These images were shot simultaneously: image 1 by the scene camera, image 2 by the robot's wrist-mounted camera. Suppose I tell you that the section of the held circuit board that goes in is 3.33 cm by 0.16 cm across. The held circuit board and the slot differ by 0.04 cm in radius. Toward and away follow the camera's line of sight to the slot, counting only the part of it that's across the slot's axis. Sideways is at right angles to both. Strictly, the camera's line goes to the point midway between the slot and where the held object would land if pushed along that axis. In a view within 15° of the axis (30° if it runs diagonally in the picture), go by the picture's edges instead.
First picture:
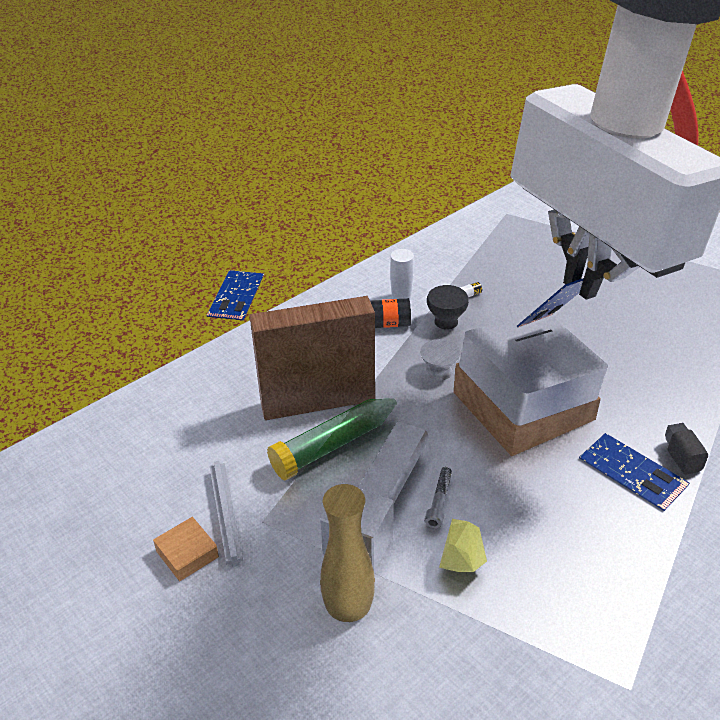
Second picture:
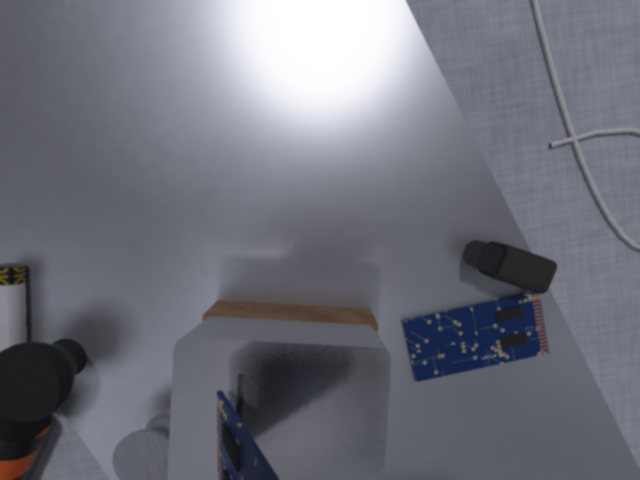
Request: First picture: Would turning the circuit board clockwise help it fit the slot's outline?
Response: Yes.
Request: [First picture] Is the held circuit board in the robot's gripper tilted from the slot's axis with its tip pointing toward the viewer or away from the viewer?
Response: Away
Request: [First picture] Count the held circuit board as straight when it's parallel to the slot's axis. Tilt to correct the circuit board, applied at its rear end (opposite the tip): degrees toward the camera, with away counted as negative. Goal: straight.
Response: -24°
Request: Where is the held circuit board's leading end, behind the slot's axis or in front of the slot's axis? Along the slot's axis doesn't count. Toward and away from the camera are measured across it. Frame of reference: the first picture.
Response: Behind
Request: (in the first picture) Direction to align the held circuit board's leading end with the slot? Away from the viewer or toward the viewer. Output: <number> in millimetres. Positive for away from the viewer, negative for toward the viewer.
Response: -2.5
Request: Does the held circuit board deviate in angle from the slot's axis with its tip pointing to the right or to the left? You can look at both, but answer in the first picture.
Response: Left
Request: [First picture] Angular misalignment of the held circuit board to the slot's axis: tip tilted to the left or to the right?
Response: Left
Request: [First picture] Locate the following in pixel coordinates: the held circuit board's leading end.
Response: (534, 320)
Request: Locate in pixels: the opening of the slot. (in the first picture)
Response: (533, 335)
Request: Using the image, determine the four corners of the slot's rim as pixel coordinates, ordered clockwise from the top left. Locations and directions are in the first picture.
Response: (514, 339), (550, 329), (553, 331), (516, 341)
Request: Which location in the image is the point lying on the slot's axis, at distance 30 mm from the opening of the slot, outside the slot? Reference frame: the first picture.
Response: (542, 302)
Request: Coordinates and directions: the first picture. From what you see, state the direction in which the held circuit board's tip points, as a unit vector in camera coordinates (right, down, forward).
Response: [-0.30, 0.36, 0.88]
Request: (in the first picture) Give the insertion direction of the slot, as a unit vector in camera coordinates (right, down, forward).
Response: [-0.08, 0.78, 0.62]
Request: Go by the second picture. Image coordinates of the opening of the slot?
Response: (238, 421)
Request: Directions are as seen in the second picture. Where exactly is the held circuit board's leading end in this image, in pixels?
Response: (219, 440)
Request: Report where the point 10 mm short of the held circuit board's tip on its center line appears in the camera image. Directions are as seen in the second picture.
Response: (228, 459)
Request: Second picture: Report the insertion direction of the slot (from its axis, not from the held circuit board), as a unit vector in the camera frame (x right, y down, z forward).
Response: [0.00, -0.02, 1.00]
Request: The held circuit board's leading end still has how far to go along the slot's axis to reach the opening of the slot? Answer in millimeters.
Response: 11.5 mm
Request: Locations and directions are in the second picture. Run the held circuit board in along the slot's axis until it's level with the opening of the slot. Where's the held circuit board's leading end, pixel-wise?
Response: (229, 420)
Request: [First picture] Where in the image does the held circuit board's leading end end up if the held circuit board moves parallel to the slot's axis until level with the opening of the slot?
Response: (531, 332)
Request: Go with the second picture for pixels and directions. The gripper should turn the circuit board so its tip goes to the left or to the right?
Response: So the tip goes to the right.
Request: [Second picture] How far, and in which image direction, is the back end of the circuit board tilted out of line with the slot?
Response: 29° to the right
